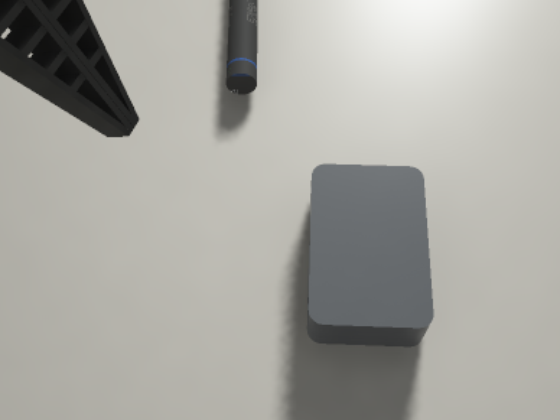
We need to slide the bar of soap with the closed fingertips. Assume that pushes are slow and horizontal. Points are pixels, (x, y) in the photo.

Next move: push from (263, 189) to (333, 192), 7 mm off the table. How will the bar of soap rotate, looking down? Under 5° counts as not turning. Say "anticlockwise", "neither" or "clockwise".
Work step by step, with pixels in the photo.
In the photo, it goes mostly right.
The center of mass is at (366, 252). Projected to the push's height, it's at (365, 257).
The push's line passes above the center of mass.
Pushing right, above the center of mass, turns it clockwise.
Answer: clockwise
